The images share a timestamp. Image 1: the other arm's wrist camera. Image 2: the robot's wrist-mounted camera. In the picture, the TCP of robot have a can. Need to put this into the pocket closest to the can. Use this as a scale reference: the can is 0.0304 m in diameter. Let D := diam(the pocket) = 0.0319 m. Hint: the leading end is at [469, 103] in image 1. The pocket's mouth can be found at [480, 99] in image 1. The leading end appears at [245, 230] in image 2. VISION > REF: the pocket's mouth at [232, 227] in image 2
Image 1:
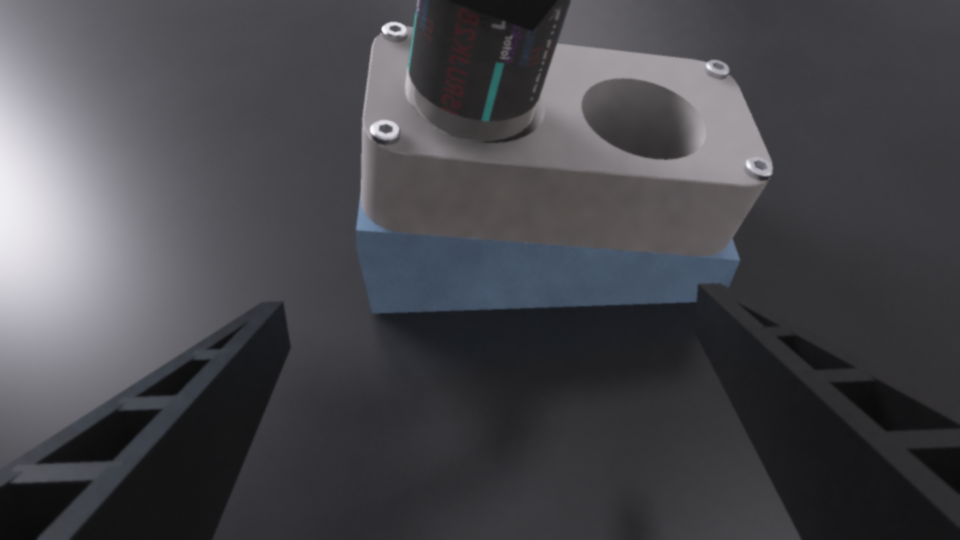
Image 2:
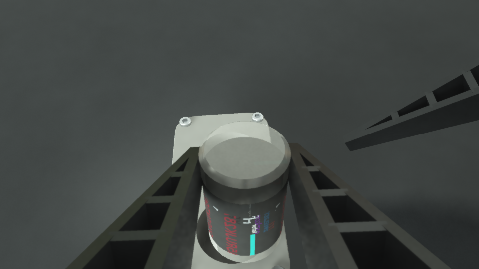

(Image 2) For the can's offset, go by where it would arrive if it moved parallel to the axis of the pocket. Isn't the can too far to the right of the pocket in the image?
Yes
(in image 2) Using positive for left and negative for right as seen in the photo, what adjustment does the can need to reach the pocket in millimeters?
+5.2 mm
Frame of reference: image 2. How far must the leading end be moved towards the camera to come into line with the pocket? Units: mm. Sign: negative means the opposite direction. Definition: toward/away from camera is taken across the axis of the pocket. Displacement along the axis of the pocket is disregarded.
-3.2
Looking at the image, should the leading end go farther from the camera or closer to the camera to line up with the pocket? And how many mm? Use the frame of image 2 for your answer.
3.2 mm farther
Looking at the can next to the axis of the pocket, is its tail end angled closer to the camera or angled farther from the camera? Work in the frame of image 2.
farther
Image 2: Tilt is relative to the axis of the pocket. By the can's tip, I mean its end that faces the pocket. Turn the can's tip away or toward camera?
away
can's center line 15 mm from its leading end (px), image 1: [482, 47]
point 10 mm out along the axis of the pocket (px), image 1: [486, 64]
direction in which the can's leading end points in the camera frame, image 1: [-0.20, 0.61, 0.76]
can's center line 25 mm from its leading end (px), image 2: [244, 194]
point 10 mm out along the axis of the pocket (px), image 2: [231, 215]
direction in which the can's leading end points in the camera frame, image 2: [0.02, 0.72, 0.69]
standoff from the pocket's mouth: 2.5 mm
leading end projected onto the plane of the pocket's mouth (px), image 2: [245, 233]
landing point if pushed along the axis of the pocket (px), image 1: [467, 111]
